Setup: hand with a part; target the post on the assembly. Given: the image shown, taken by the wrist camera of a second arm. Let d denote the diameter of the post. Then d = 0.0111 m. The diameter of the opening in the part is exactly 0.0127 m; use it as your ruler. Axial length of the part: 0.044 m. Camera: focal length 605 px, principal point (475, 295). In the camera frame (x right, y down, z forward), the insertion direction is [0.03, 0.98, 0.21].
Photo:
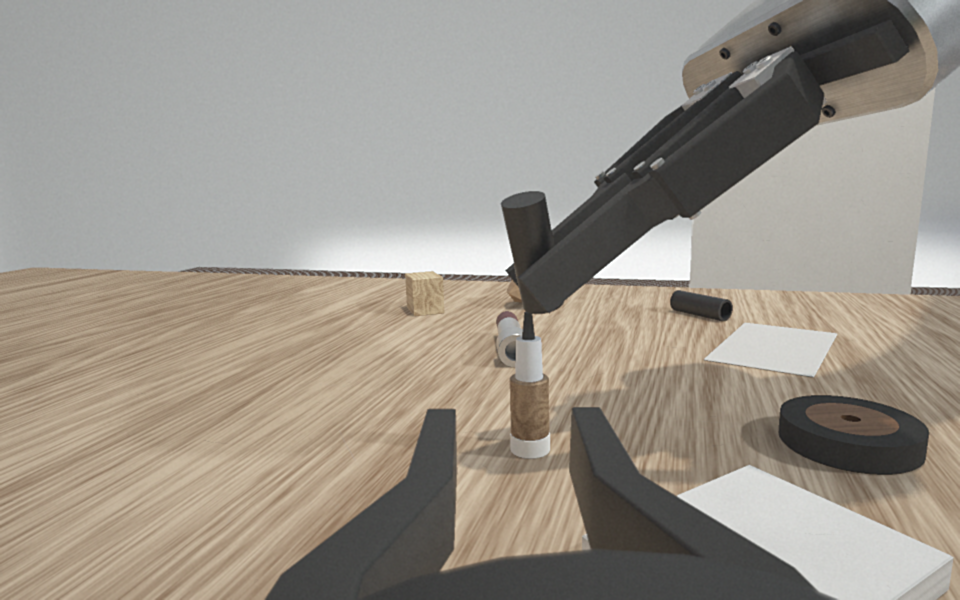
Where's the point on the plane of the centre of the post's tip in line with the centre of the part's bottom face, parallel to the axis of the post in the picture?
(543, 311)
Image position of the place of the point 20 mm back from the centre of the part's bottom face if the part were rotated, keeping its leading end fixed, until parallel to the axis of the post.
(543, 254)
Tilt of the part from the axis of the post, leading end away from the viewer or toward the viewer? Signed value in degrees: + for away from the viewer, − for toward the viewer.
16
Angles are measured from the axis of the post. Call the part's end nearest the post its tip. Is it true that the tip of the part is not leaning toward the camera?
Yes
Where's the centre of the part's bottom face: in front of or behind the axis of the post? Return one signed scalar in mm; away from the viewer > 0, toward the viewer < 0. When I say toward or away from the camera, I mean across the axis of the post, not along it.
2
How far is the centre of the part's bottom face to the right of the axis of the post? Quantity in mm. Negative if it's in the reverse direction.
6
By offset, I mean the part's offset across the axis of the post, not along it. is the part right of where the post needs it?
yes
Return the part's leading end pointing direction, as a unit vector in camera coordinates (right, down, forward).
[0.22, 0.87, 0.44]
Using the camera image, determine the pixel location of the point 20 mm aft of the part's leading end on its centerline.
(534, 259)
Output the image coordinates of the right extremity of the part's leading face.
(564, 300)
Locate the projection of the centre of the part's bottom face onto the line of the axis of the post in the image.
(528, 305)
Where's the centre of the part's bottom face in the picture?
(543, 304)
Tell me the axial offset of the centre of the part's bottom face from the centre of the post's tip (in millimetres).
3
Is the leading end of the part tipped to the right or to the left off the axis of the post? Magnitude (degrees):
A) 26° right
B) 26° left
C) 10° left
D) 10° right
D
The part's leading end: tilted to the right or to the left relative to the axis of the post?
right
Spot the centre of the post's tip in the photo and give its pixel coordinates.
(528, 312)
